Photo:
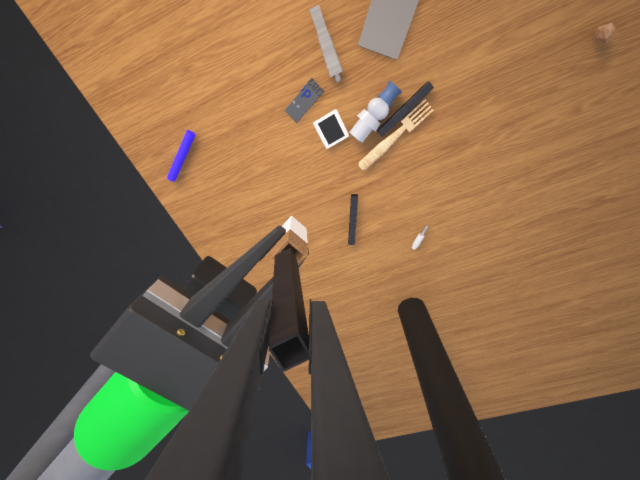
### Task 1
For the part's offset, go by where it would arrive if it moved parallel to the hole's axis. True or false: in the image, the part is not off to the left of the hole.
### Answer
False
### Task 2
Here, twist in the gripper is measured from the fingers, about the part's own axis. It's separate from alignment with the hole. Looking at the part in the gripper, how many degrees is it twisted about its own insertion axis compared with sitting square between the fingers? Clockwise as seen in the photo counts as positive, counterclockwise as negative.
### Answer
-26.8°
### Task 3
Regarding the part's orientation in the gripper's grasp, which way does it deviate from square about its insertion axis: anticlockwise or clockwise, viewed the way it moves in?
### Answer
Anticlockwise
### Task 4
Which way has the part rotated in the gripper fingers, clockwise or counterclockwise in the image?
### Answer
Counterclockwise
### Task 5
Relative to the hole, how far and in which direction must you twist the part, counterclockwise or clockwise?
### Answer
Twist it 22.7° counterclockwise.
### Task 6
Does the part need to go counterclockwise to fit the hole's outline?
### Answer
Yes
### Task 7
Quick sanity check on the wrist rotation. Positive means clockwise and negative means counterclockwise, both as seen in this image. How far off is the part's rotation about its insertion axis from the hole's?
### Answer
22.7°
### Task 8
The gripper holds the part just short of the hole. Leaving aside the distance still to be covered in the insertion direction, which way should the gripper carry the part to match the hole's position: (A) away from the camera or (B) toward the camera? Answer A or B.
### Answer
A
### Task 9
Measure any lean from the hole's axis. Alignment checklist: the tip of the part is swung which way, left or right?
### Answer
left
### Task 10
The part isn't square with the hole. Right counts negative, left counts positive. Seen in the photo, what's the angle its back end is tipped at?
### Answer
-3.4°
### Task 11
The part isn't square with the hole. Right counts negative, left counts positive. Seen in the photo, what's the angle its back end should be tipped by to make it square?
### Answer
3.4°
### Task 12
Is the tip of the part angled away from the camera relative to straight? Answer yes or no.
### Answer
yes
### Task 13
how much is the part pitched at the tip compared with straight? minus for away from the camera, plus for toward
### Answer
-3.9°
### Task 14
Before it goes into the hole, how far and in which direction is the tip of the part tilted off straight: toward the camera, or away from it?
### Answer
3.9° away from the camera
